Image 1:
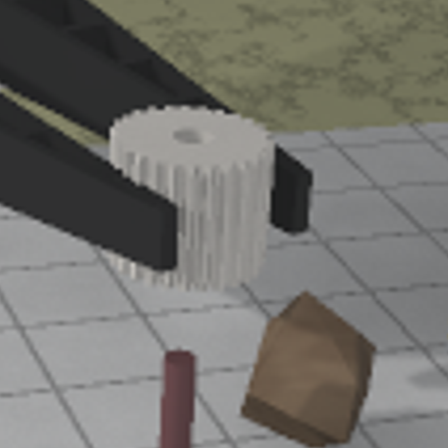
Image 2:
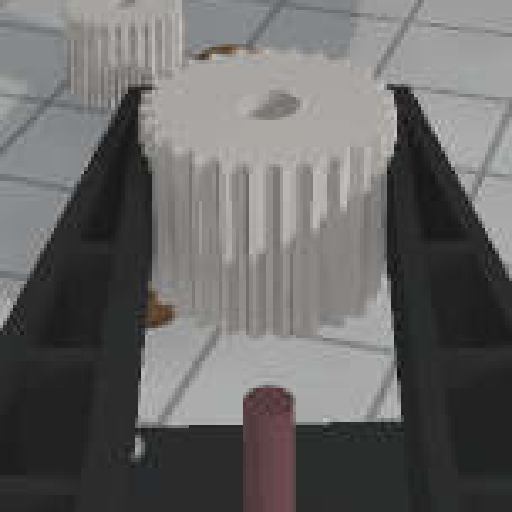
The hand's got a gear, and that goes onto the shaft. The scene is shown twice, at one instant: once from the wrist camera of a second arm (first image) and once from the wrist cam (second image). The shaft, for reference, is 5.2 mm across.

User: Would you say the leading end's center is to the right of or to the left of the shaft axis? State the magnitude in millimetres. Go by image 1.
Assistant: 0.1 mm left
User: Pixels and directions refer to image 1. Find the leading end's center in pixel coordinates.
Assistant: (186, 256)
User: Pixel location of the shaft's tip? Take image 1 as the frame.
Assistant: (180, 357)
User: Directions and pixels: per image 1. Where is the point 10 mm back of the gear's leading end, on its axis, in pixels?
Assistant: (189, 191)
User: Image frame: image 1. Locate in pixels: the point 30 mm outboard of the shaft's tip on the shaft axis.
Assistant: (191, 166)
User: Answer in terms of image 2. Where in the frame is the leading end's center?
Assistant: (268, 268)
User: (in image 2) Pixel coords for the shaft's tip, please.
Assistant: (268, 401)
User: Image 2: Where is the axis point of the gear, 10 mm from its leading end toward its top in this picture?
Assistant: (268, 179)
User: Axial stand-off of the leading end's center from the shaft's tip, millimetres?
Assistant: 16.3 mm
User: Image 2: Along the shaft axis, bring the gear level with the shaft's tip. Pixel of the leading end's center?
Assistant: (268, 401)
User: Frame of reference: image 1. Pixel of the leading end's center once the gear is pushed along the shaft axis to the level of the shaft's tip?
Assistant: (180, 357)
